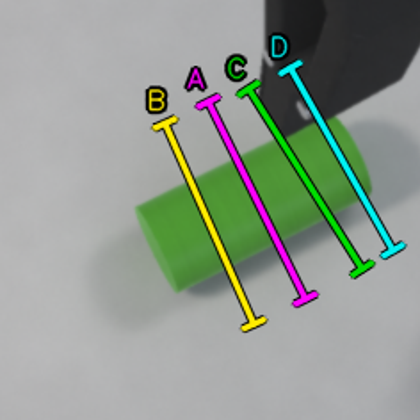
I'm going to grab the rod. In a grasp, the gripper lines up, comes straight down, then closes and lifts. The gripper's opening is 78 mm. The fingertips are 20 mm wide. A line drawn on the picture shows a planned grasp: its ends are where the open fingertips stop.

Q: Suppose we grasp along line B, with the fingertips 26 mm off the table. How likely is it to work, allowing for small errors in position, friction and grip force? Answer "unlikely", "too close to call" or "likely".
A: unlikely
